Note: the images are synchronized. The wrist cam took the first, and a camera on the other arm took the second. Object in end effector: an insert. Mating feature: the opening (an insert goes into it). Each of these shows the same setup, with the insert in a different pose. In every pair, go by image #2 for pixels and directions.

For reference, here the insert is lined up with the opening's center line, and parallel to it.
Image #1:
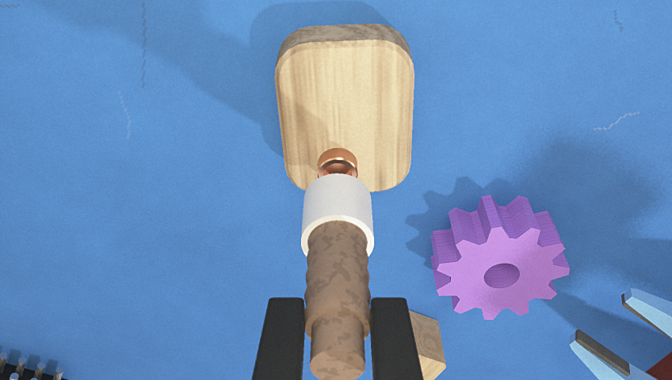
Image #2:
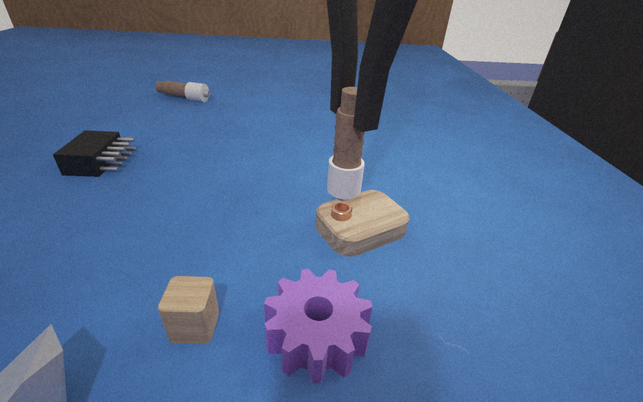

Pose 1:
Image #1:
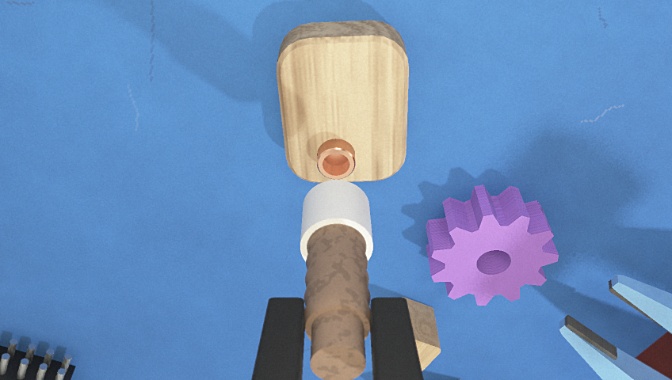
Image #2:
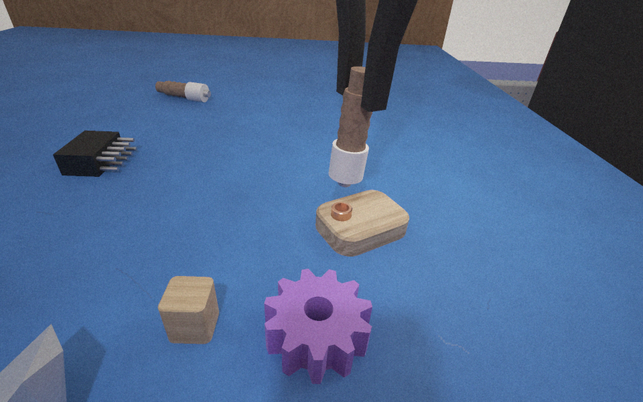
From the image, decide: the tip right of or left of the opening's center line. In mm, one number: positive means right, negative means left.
0

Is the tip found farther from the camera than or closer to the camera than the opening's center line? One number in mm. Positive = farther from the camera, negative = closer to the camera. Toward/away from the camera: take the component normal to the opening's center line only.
0

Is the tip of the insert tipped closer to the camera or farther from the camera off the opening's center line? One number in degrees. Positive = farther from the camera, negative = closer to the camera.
-1

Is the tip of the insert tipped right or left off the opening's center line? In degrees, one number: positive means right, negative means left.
-3

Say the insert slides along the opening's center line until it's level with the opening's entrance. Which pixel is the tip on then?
(341, 207)

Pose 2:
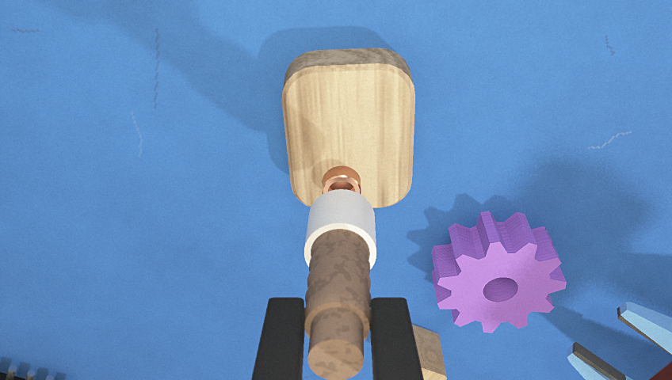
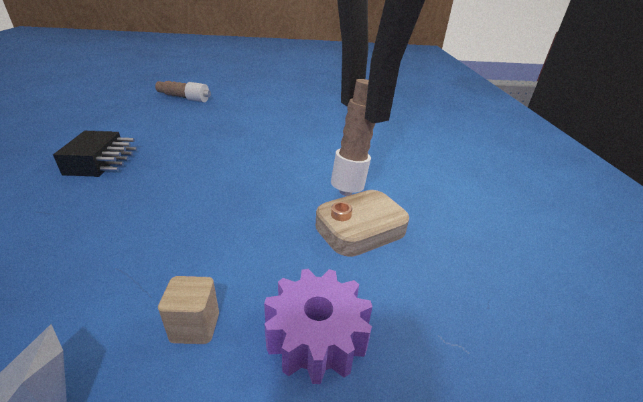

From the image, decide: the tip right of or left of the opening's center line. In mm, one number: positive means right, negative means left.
1

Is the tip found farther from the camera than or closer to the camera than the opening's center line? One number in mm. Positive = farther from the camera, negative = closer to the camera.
1

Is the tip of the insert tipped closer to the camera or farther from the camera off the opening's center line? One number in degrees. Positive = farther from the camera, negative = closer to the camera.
-5

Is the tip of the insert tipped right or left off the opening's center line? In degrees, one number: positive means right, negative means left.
-5

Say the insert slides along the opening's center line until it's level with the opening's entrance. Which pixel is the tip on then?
(344, 206)

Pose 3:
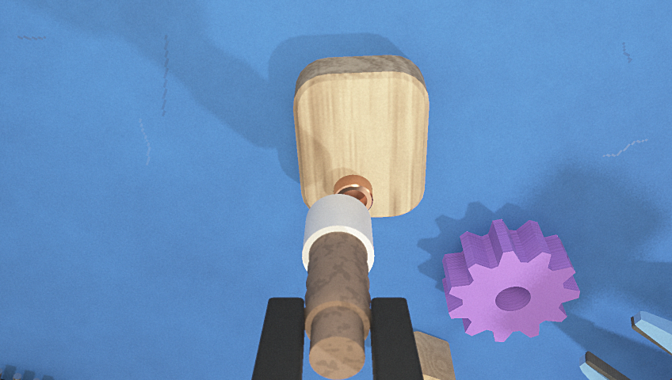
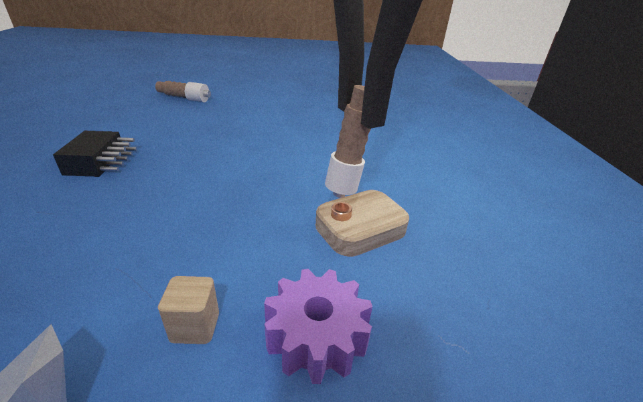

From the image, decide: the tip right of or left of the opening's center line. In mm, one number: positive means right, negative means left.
-2

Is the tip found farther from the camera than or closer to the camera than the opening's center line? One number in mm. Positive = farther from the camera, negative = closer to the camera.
4

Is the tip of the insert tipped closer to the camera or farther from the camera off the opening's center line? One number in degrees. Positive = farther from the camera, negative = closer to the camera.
-5

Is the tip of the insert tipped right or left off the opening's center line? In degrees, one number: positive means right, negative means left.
-7

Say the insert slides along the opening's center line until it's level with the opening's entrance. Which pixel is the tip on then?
(338, 203)
